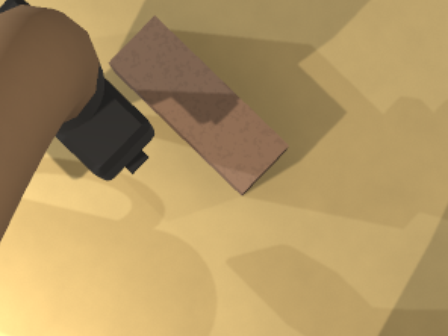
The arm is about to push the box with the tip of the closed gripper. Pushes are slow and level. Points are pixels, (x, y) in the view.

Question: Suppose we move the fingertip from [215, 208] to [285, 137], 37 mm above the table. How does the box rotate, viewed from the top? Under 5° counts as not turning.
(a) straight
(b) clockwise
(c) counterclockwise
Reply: c
